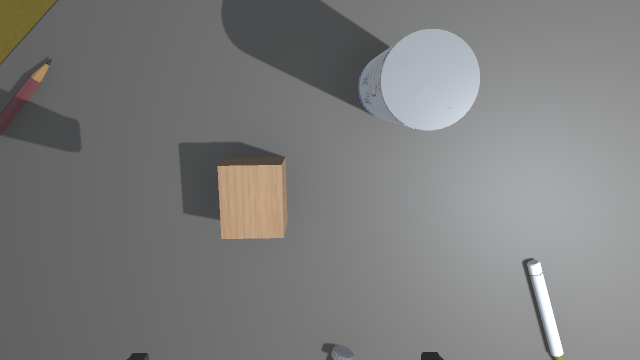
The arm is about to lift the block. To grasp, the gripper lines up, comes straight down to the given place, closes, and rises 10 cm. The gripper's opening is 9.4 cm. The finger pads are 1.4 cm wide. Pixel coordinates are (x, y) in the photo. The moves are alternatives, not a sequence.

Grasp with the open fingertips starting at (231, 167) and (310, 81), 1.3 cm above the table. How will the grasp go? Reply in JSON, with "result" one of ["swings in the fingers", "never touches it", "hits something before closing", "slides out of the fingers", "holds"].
{"result": "hits something before closing"}

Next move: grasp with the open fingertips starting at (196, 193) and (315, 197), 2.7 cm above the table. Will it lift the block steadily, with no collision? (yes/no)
yes

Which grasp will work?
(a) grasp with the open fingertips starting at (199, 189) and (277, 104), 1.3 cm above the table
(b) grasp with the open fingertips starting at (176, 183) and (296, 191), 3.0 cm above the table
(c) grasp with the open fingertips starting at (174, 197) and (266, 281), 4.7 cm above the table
(b)

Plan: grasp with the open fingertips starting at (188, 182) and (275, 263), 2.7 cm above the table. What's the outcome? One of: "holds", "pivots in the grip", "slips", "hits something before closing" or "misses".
slips

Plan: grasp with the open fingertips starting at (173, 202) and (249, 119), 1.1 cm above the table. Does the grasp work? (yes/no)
no

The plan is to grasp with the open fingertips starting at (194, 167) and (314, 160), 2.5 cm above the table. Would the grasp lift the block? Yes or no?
Yes

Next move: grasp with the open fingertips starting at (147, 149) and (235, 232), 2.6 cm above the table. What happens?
A finger hits the block on the way in.
